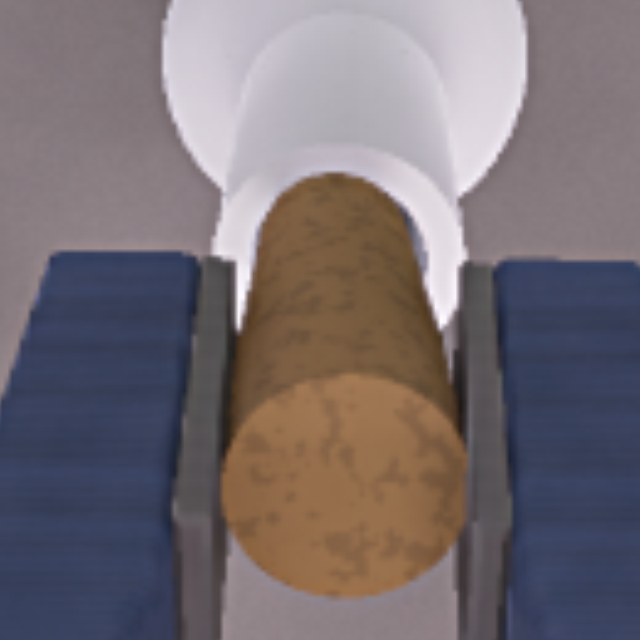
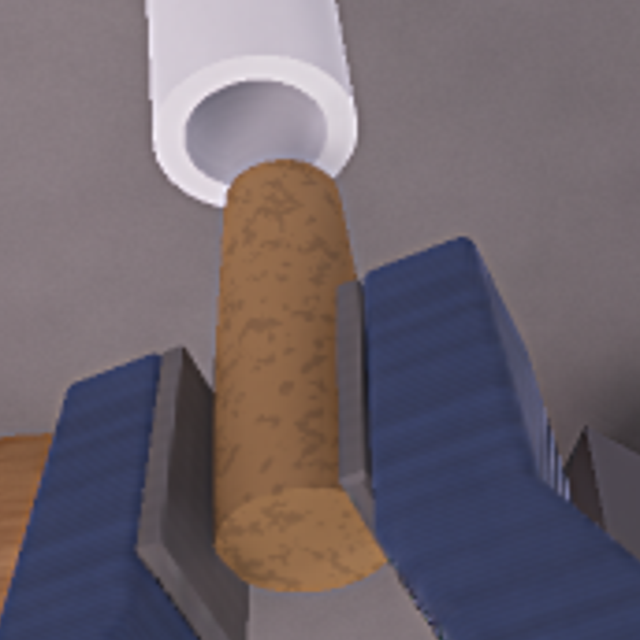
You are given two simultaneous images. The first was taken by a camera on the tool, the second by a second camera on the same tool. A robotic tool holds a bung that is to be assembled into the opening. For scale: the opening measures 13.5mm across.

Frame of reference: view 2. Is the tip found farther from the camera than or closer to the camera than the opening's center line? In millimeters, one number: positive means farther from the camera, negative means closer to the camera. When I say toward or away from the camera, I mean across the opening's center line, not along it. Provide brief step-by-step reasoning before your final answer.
View 2: tip at [282, 202], opening at [255, 135]
View 1: tip at [333, 241], opening at [338, 263]
Let g be the gap along the axis, d the offset away from view 2's camera, and s the offset to the right in view 2
s ≈ 1.7 mm
In view 2 it looks 6.4 mm out along the axis: 0.66 g + 0.75 d - 0.01 s = 6.4
In view 1 it looks -1.6 mm out along the axis: 0.36 g - 0.88 d - 0.32 s = -1.6
Solving: g = 5.7 mm, d = 3.5 mm
Answer: +3.5

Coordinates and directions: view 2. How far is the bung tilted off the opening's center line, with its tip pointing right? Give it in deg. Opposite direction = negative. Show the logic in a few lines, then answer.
Tip at [282, 202]
30 mm back along its center line: [301, 461]
If it were straight, that would be at [314, 460]
The difference has a component of 13.3 px left
At about 12.58 px/mm, that's 13.3 / 12.58 = 1.1 mm
Its rear end leans asin(1.1 / 30) = 2° that way, so its tip points right
Answer: +2

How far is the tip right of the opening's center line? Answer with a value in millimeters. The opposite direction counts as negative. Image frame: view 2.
+1.7
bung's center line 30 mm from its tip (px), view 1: [343, 427]
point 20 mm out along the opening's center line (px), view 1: [335, 372]
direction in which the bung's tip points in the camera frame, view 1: [-0.02, -0.35, 0.94]
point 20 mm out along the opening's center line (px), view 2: [273, 290]
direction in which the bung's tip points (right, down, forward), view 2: [-0.06, -0.72, 0.69]
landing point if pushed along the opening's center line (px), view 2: [277, 161]
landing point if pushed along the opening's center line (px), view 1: [334, 215]

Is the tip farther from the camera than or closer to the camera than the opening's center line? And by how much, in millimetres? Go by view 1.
closer, 3.9 mm

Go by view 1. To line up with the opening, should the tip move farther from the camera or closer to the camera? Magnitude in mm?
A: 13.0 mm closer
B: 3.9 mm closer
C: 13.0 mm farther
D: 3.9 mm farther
D
